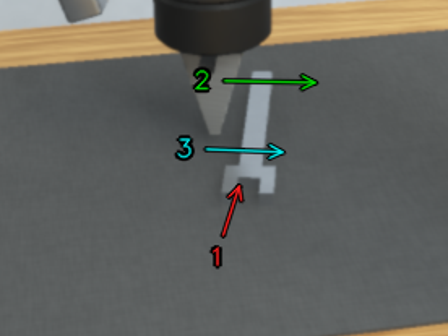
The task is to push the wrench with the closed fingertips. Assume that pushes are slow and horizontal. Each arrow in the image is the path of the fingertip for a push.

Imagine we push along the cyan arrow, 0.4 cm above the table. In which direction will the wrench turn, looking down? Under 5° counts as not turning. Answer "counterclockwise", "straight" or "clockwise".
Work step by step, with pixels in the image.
The push goes from (206, 149) to (282, 152).
In the image, it goes mostly right.
The center of mass is at (254, 137).
The push's line passes below the center of mass.
Pushing right, below the center of mass, turns it counterclockwise.
Answer: counterclockwise
